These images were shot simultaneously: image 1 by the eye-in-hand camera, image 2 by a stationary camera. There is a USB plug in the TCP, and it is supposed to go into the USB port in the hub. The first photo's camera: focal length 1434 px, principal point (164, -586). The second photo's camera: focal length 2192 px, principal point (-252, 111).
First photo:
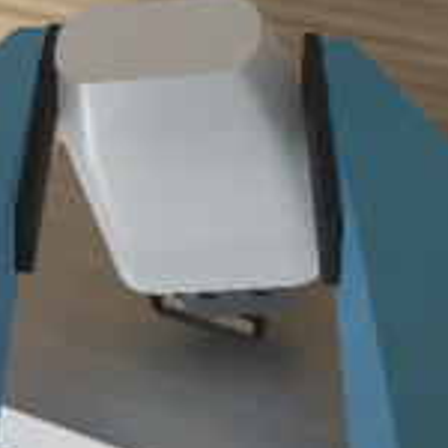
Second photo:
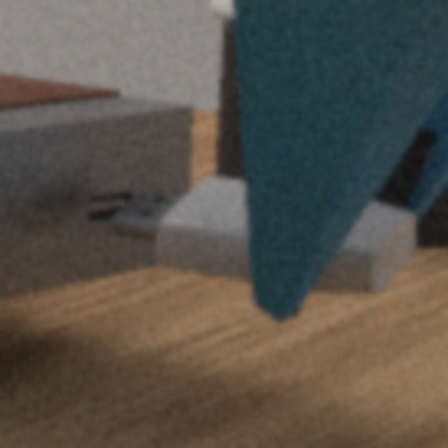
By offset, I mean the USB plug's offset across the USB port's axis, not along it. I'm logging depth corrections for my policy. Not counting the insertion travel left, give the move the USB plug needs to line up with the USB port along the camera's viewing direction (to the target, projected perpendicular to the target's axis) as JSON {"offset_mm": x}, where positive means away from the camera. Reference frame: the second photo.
{"offset_mm": 3}

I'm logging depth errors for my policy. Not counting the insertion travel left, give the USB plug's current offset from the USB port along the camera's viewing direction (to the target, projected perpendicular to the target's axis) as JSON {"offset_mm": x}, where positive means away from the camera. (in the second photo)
{"offset_mm": -3}

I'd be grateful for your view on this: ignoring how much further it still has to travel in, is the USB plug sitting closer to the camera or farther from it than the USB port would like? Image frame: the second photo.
closer

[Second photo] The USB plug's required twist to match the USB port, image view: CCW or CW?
CW

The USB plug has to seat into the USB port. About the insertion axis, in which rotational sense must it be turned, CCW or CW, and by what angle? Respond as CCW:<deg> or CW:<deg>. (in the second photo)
CW:16

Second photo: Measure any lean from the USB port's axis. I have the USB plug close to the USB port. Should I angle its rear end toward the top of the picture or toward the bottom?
Bottom

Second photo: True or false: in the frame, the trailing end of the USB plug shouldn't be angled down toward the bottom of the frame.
False

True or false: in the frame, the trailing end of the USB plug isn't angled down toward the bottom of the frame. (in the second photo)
True

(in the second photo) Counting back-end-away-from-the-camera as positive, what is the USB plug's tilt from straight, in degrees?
12 degrees
